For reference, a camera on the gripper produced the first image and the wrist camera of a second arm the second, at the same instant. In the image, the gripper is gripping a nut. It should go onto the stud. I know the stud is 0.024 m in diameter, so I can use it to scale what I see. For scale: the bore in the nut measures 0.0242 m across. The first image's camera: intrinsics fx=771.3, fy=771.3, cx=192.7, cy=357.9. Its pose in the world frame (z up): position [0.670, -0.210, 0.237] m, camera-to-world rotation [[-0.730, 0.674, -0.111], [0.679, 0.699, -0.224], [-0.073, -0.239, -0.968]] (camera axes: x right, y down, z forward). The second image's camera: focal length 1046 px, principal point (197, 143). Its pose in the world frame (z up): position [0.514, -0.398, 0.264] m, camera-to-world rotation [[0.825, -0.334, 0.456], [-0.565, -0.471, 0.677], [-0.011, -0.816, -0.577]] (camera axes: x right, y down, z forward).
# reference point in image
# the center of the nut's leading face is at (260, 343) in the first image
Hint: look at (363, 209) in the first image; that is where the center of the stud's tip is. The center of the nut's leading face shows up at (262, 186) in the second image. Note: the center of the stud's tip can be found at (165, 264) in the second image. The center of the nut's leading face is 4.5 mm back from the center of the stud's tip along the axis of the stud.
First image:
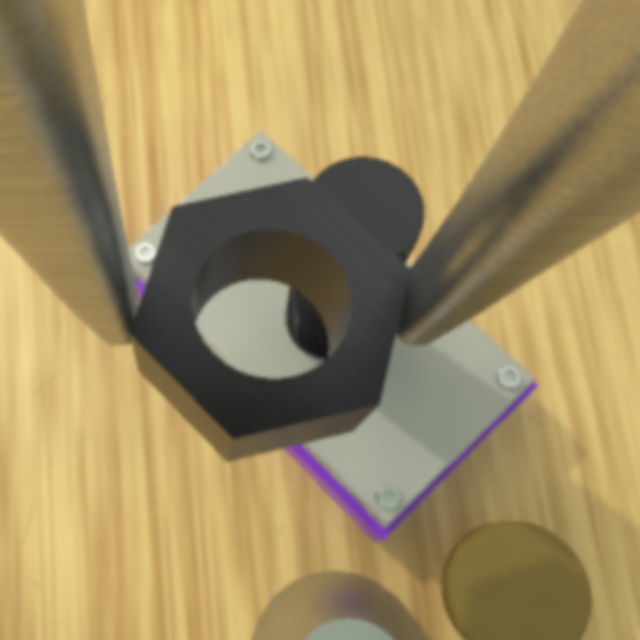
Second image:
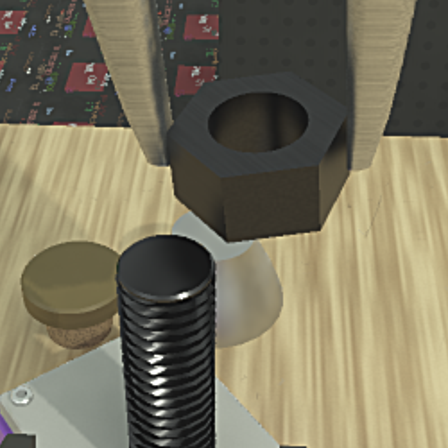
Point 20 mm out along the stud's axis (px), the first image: (381, 157)
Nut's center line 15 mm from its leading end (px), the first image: (268, 313)
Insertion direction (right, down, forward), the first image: [0.07, 0.24, 0.97]
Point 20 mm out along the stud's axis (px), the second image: (162, 197)
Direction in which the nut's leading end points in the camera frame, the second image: [0.09, 0.79, 0.61]
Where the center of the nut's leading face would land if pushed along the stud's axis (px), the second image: (262, 200)
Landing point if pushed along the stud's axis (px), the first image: (260, 349)
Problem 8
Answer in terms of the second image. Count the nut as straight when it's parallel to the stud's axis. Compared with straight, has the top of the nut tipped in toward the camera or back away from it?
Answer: It has tipped 3 degrees in toward the camera.
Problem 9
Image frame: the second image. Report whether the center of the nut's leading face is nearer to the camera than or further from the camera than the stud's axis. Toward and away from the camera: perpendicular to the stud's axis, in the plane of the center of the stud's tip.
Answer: Further
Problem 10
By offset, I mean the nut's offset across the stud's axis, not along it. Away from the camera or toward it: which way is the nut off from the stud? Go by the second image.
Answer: away
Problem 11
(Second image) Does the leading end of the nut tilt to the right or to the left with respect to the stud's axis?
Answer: Right
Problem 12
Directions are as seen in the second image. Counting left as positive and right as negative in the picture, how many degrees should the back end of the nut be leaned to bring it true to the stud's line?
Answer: -5°
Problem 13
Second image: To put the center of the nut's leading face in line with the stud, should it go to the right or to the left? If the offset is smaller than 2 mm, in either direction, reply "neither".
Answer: Left
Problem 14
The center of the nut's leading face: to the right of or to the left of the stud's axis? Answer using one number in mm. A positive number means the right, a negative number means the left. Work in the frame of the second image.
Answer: +24
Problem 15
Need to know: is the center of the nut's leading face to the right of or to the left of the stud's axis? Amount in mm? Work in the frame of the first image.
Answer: 13 mm left
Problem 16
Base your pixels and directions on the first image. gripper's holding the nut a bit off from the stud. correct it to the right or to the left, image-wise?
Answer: to the right
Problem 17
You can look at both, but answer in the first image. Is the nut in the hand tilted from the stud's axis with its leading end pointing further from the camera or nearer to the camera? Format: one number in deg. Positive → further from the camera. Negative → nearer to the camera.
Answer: -4
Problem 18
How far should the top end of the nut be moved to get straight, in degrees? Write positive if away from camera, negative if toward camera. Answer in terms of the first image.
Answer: -4°
